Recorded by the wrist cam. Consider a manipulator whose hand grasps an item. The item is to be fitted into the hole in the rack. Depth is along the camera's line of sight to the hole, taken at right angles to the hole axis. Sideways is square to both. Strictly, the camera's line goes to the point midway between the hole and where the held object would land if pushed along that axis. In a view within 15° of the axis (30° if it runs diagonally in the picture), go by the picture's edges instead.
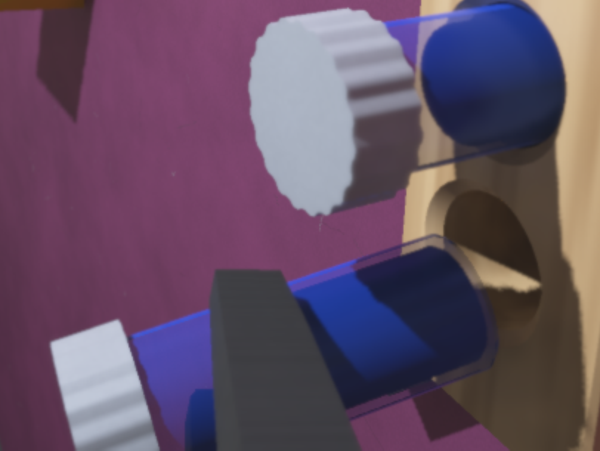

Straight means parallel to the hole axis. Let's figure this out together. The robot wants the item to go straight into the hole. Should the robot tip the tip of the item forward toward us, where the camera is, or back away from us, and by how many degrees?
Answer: Back away from us, 15 degrees.
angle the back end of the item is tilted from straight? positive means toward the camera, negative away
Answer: -15°
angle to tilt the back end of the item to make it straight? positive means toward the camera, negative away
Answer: +15°
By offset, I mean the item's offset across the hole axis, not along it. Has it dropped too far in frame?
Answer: Yes
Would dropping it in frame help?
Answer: No
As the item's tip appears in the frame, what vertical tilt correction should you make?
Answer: Tip tilted down
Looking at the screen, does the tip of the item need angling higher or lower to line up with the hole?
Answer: Lower
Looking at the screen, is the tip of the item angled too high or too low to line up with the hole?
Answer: Too high
